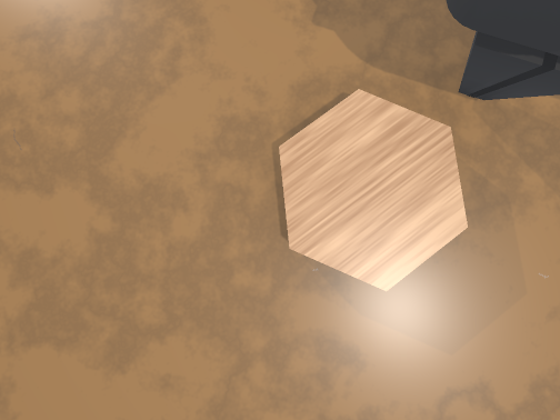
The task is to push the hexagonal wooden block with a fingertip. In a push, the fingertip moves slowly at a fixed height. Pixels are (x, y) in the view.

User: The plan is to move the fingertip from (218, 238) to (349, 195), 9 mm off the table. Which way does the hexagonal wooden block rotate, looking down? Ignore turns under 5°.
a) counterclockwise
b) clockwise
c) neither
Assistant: c
